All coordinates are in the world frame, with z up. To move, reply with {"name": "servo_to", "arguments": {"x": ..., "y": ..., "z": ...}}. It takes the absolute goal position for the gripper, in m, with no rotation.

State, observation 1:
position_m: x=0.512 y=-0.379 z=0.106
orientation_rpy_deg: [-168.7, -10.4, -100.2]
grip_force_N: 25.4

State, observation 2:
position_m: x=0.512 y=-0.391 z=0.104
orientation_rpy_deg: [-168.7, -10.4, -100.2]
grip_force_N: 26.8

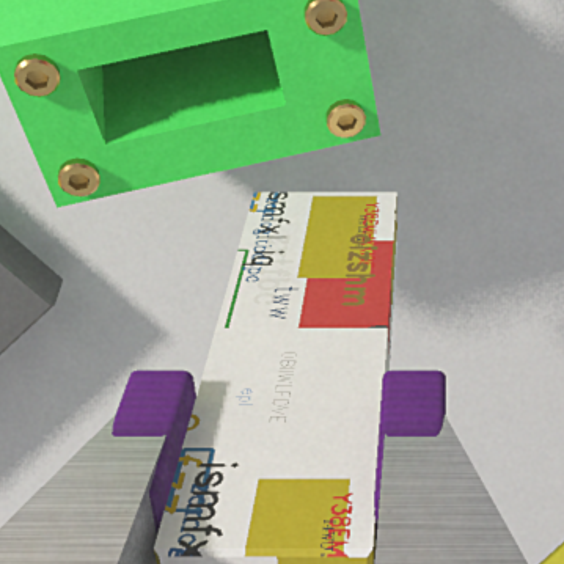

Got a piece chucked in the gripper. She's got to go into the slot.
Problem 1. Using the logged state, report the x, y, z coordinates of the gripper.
x=0.512 y=-0.391 z=0.104
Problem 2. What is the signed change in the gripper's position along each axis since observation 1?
x=0.000 y=-0.012 z=-0.002
